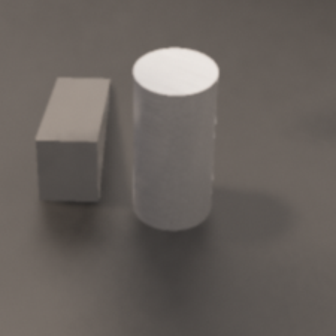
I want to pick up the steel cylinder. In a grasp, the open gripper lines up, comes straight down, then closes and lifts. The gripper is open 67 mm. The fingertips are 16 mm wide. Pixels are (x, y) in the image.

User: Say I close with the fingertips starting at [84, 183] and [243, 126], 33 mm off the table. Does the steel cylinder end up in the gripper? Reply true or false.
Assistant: true
